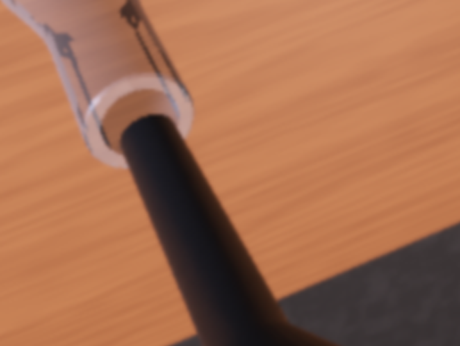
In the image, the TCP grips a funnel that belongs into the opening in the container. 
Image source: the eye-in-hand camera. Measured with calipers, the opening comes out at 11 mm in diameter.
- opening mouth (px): [140, 123]
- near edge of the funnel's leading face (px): [139, 117]
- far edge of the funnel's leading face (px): [156, 154]
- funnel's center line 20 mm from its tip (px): [204, 252]
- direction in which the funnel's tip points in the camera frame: [-0.42, -0.59, 0.69]
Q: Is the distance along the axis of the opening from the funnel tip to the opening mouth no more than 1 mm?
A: no
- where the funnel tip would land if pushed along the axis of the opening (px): [130, 99]
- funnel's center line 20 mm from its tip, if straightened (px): [194, 236]
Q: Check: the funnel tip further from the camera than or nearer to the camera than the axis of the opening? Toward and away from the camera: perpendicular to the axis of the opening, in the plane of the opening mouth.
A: nearer
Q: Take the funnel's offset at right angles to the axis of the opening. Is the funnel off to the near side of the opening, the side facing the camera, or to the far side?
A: near
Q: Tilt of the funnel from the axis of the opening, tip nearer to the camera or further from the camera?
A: nearer
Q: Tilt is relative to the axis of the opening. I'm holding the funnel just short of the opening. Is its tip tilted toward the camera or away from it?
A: Toward the camera.
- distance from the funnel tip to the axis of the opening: 4 mm
